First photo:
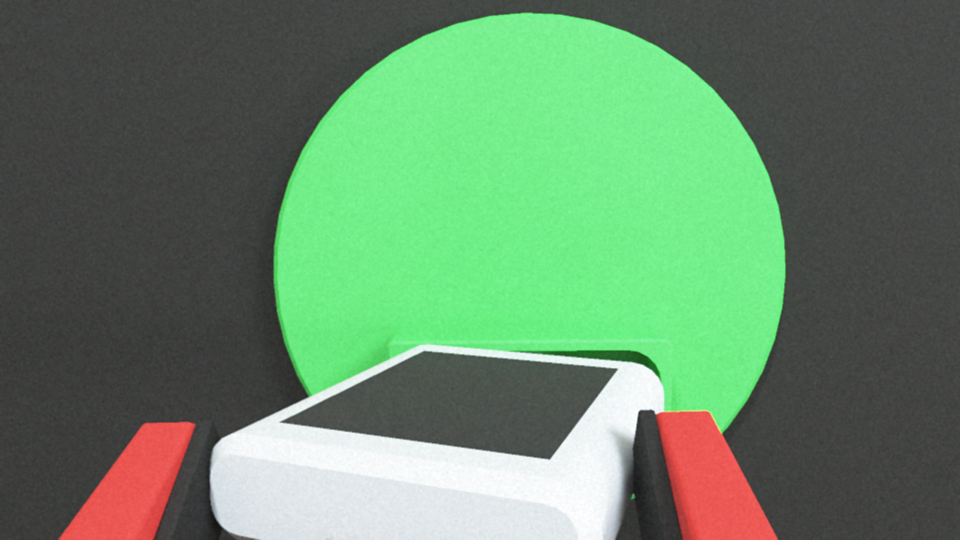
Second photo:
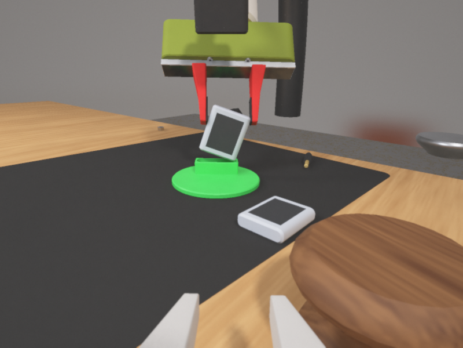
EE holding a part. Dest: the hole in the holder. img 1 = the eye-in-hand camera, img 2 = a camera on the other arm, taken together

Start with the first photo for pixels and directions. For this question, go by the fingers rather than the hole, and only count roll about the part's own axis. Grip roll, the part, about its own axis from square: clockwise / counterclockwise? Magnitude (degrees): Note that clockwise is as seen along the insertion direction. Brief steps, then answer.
Across its leading end, its midline runs from (527, 414) to (528, 361)
Square in the fingers, that would run from (528, 414) to (526, 361)
So it's rolled about 2° clockwise
So: Clockwise, 2 degrees
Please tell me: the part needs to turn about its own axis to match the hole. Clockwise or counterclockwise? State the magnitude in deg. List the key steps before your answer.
Across its leading end, its midline runs from (527, 414) to (528, 361)
Matched to the hole, that would run from (527, 414) to (527, 361)
So it's rolled about 1° clockwise
So: Counterclockwise, 1 degree
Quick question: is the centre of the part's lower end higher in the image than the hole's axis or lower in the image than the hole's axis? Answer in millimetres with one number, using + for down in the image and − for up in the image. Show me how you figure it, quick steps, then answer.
Leading end at (527, 388), hole at (529, 391)
Gap along the axis ≈ 6.4 mm
Pushed straight in, it lands at (526, 376)
Its miss has a component of 15.0 px up in the image
Scale that way ≈ 6.96 px/mm
Offset = 15.0 / 6.96 = 2.2 mm
So: -2.2
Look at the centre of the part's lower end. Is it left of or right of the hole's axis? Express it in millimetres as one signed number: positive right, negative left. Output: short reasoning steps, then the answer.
Leading end at (527, 388), hole at (529, 391)
Gap along the axis ≈ 6.4 mm
Pushed straight in, it lands at (526, 376)
Its miss has a component of 3.1 px left
Scale that way ≈ 7.13 px/mm
Offset = 3.1 / 7.13 = 0.4 mm
So: -0.4
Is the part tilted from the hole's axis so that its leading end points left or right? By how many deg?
Right, 19 degrees
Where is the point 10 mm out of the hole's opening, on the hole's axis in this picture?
(532, 412)
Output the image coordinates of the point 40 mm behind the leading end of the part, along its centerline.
(388, 510)
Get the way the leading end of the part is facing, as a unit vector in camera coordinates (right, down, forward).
[0.34, -0.10, 0.93]
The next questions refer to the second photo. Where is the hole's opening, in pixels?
(216, 160)
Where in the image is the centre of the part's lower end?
(217, 154)
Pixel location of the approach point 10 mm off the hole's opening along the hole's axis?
(216, 150)
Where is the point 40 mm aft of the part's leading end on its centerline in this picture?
(231, 113)
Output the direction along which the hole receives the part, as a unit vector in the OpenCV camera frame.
[-0.02, 0.94, 0.33]
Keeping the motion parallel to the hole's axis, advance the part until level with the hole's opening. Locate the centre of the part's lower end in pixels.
(217, 161)
